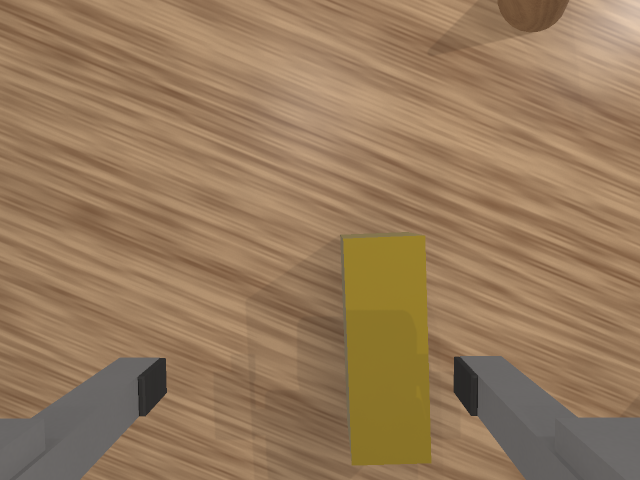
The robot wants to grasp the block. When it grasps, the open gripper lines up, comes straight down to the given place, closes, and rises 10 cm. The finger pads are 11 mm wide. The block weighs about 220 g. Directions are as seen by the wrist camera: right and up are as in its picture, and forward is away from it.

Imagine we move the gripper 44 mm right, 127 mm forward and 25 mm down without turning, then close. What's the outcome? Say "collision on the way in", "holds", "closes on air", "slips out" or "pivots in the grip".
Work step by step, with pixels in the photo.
Open fingertips: (315, 349) and (460, 348)
Their height above the table: 13 mm
Way in: clear.
The fingers overlap it by 35 mm from their tips.
Width at the pads: 42 mm
Once gripped, the pads press on it head-on.
Weight: about 220 g
Center of mass: (381, 339), 10 mm horizontally from the middle of where it's gripped
The pads can hold that.
Answer: holds
